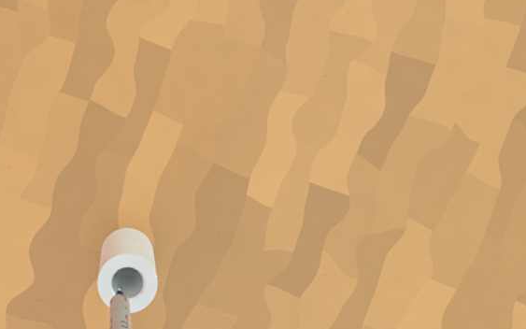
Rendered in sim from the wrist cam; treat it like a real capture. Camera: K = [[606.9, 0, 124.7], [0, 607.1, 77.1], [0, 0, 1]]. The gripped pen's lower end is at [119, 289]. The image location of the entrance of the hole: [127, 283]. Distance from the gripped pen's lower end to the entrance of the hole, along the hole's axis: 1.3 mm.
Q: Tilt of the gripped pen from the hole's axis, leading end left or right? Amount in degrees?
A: 1° left
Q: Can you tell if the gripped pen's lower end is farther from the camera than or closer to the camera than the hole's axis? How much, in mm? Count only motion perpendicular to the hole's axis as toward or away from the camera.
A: 1.9 mm farther
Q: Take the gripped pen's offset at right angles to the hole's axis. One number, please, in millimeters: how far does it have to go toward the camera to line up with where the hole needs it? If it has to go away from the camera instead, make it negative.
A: +1.9 mm
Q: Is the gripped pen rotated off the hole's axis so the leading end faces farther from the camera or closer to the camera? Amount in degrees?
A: 2° farther
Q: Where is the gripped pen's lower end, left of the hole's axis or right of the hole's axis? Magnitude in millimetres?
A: 3.4 mm left
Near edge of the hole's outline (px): [127, 267]
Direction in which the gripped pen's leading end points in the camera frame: [-0.02, 0.00, 1.00]
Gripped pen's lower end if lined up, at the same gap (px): [127, 284]
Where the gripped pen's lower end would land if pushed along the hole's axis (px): [119, 288]
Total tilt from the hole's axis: 2°
